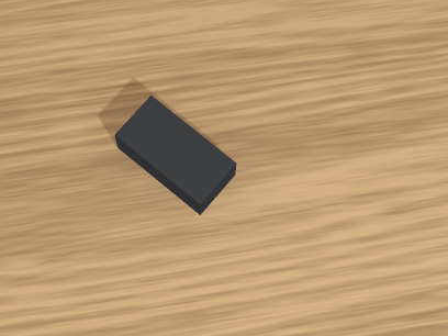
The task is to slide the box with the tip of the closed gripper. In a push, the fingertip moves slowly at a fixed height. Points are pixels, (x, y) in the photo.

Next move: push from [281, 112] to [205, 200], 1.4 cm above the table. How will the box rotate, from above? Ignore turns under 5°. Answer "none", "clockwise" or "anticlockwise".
clockwise
